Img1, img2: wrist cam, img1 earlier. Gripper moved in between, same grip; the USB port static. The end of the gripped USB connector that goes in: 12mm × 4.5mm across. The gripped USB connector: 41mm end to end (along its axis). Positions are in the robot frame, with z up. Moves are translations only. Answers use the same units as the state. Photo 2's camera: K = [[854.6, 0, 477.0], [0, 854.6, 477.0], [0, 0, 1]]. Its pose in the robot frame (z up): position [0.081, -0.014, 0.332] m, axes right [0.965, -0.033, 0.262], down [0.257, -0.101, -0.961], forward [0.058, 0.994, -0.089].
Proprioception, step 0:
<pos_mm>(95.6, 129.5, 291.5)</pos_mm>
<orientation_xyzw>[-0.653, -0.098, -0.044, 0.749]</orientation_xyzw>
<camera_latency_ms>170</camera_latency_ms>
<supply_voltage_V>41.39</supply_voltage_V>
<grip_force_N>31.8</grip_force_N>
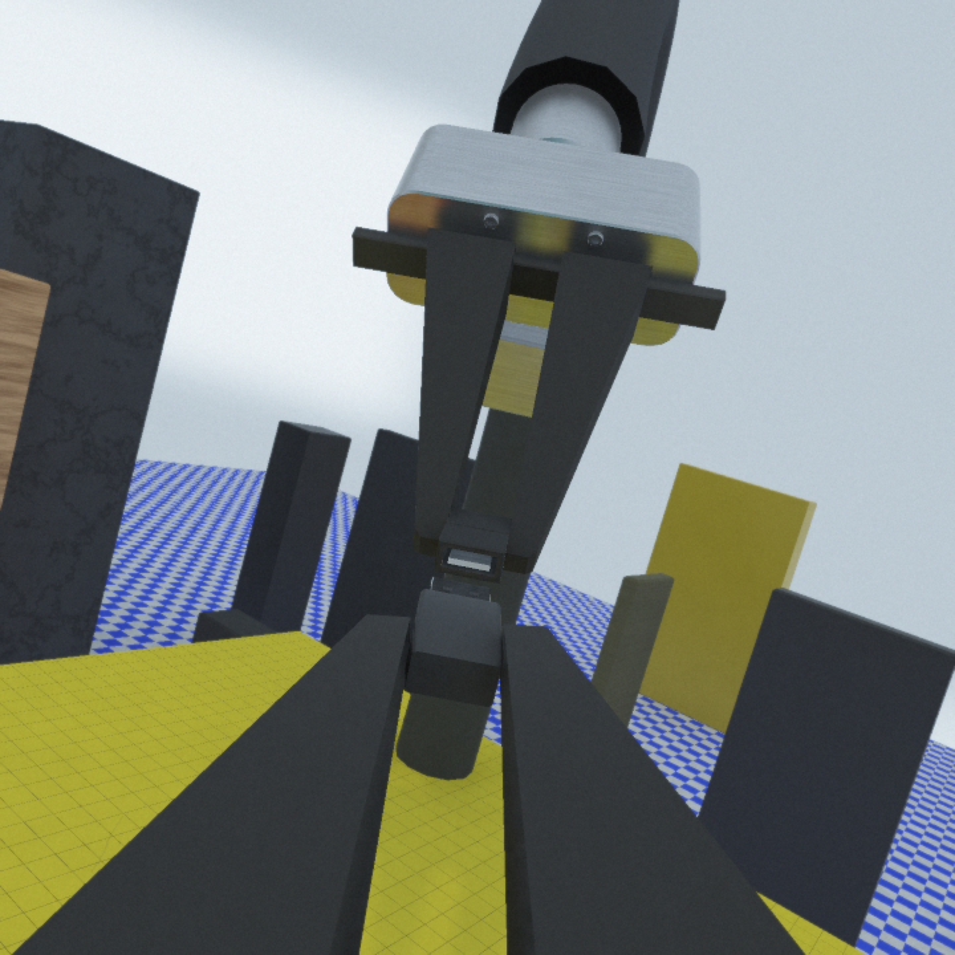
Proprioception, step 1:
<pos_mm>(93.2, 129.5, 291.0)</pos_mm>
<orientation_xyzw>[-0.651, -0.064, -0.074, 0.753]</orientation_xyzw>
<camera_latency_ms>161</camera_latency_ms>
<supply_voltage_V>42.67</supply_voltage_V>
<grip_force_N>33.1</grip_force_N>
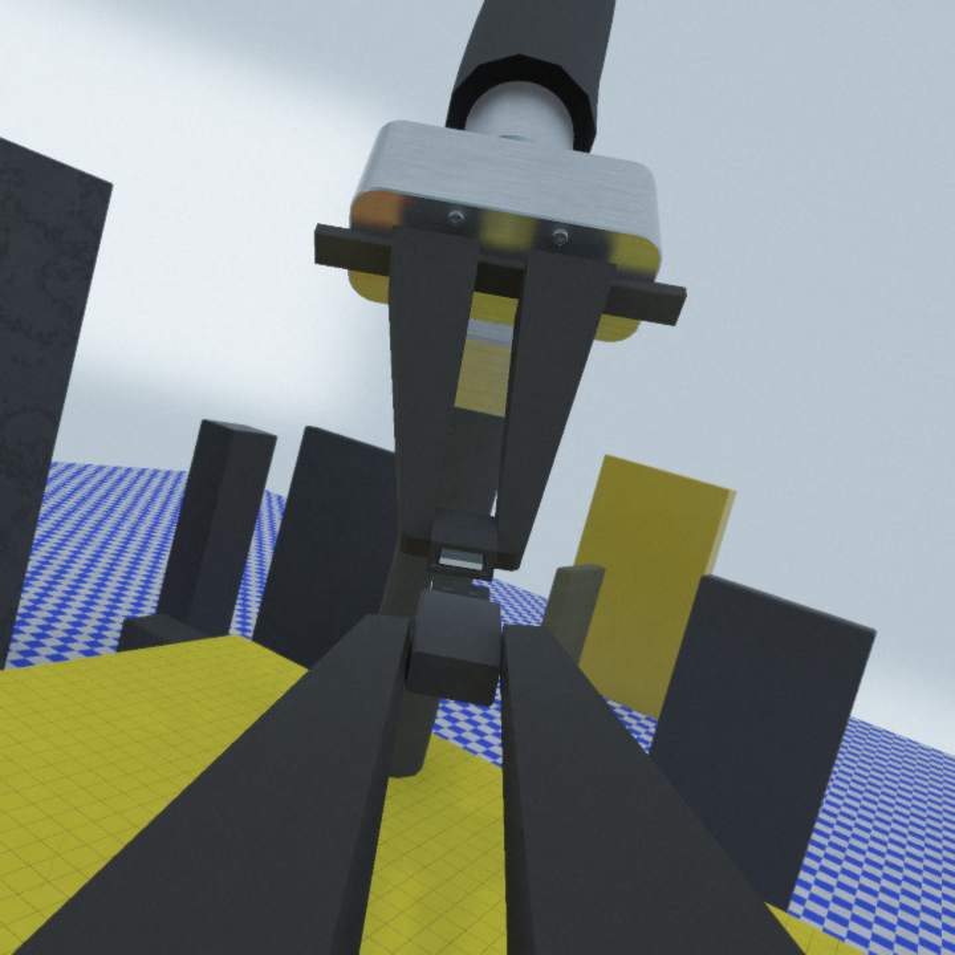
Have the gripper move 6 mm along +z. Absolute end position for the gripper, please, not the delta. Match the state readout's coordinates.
(93.2, 129.5, 297.0)
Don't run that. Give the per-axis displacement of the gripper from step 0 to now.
(-2.4, 0.0, -0.5)
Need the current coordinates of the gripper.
(93.2, 129.5, 291.0)
